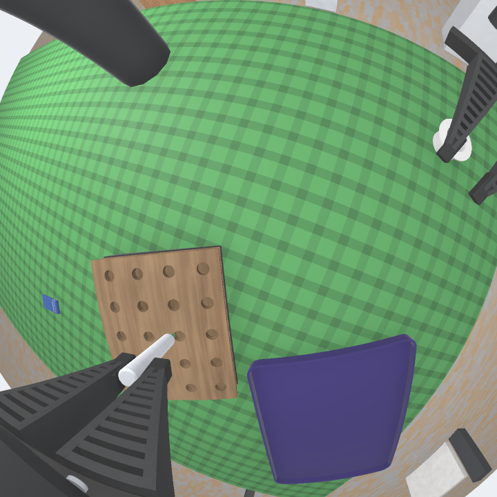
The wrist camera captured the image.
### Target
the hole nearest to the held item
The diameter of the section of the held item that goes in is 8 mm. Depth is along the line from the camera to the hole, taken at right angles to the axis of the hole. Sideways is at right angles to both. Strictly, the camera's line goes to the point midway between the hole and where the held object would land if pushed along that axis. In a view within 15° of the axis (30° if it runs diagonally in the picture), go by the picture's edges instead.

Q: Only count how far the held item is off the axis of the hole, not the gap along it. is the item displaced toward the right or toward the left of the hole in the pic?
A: toward the left
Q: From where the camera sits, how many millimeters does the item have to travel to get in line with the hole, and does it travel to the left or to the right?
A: 5 mm, to the right
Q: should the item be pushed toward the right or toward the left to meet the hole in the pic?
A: toward the right
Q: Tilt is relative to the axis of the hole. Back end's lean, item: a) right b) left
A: b
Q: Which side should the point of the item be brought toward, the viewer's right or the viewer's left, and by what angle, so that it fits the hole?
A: The viewer's left, 5.0°
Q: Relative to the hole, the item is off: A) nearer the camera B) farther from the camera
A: A
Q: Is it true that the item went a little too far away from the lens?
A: No
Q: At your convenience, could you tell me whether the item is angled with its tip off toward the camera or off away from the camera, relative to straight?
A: Away
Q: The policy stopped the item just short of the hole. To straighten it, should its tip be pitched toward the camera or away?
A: Its tip should be pitched toward the camera.
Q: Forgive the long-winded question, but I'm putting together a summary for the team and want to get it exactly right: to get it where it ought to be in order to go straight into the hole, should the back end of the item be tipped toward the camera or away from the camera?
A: Away
